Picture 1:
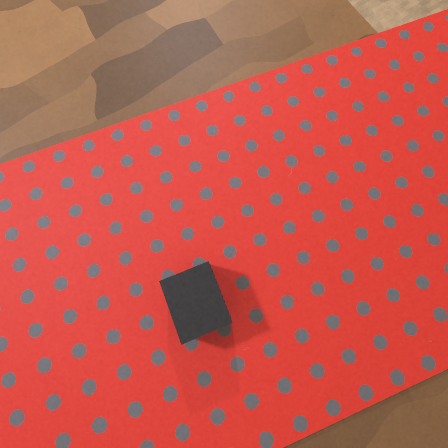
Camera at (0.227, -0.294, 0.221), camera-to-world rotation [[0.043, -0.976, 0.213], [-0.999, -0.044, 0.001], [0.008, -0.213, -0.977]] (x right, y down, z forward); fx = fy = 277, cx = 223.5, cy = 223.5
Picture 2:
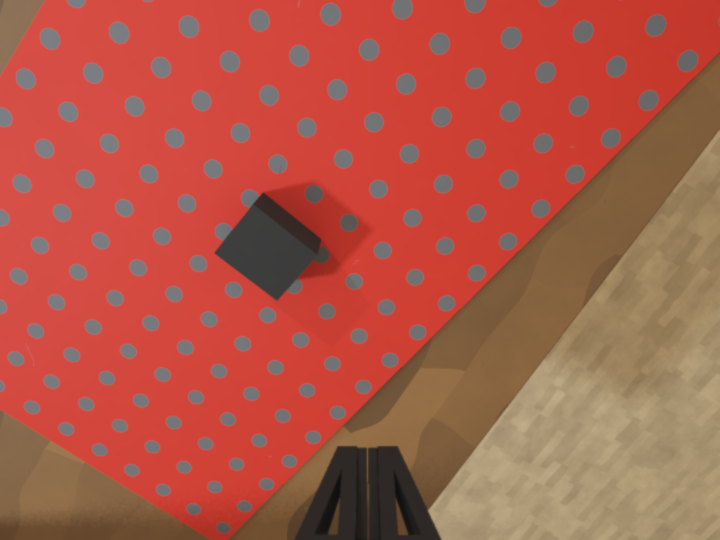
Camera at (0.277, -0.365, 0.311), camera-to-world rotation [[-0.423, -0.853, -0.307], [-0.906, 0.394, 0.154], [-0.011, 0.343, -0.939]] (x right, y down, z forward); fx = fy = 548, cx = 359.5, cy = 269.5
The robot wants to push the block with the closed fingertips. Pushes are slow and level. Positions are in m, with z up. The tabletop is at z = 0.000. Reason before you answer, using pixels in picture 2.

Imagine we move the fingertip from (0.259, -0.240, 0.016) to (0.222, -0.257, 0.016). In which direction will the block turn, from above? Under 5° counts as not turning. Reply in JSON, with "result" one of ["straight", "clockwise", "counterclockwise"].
Center of mass: (270, 245)
Path: (173, 202) to (233, 248)
Looking along the push, its line passes 0.015 m right of the center of mass.
Pushing on the right turns it counterclockwise.
Answer: {"result": "counterclockwise"}
